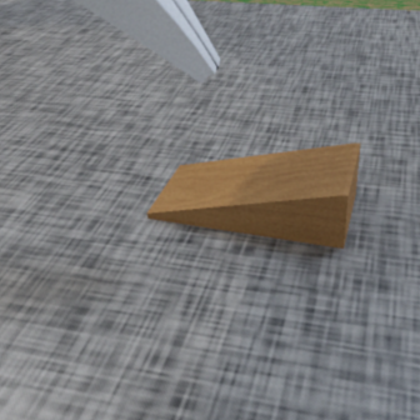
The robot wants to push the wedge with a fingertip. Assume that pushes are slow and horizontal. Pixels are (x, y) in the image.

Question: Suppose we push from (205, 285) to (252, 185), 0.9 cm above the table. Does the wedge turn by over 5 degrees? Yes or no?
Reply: Yes
